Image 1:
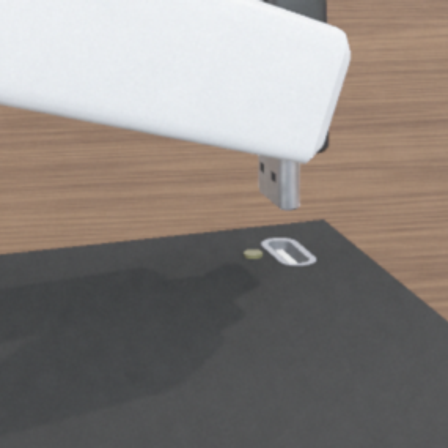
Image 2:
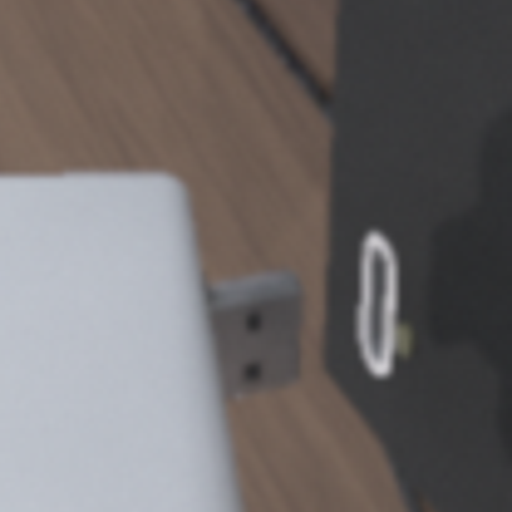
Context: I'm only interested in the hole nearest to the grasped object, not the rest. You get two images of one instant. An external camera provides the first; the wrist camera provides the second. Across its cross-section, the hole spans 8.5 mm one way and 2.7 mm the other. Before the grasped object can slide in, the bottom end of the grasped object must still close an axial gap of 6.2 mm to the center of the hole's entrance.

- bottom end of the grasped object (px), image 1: (279, 200)
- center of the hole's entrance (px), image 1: (288, 251)
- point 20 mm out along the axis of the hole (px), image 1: (284, 75)
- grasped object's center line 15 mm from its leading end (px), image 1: (276, 66)
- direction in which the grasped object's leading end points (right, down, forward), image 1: [-0.05, 0.90, 0.43]
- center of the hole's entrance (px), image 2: (378, 305)
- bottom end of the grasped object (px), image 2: (294, 326)
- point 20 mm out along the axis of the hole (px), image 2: (79, 366)
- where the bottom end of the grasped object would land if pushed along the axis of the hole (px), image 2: (386, 307)
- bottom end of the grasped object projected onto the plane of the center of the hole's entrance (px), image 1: (280, 254)
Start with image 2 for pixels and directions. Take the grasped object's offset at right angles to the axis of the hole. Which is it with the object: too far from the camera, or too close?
Too close to the camera, 1.2 mm.
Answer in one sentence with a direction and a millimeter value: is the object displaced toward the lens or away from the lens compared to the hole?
It is displaced 1.2 mm toward the lens.
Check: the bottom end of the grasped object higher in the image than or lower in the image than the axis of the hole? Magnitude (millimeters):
0.3 mm lower
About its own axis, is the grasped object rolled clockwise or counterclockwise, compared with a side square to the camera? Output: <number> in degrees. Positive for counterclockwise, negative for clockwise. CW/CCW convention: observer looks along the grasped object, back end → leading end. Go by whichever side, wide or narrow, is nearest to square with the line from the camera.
-36
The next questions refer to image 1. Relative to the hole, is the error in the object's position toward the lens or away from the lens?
Toward the lens
